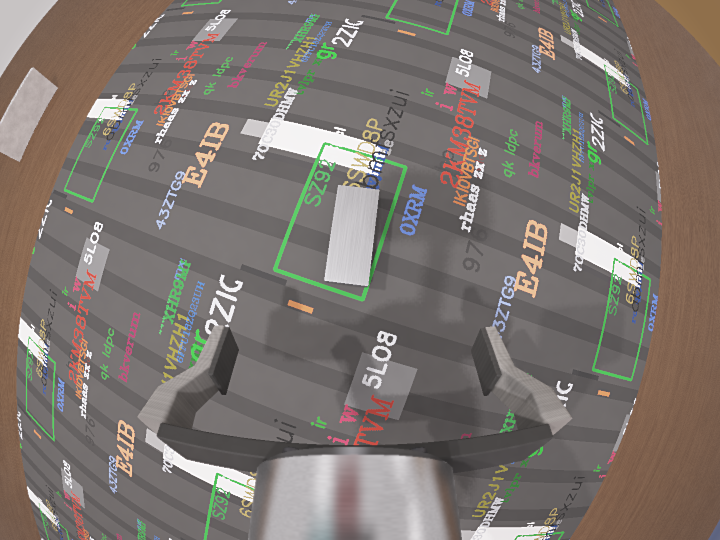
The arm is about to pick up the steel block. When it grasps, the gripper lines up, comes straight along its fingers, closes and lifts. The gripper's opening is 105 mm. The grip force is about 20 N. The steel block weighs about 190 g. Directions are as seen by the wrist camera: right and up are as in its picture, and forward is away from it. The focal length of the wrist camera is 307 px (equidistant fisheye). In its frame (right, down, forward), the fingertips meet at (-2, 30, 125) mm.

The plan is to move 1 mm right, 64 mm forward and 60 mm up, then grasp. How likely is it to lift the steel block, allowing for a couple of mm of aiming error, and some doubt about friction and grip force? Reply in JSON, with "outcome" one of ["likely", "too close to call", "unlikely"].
{"outcome": "likely"}

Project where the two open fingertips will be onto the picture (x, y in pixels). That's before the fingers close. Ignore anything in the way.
(275, 222) and (440, 224)

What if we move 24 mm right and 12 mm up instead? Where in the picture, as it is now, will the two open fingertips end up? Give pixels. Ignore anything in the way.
(287, 311) and (524, 309)

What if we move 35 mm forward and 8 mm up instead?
(259, 310) and (452, 311)

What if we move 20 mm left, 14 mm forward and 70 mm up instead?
(210, 189) and (423, 186)

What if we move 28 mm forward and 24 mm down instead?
(257, 370) and (454, 371)
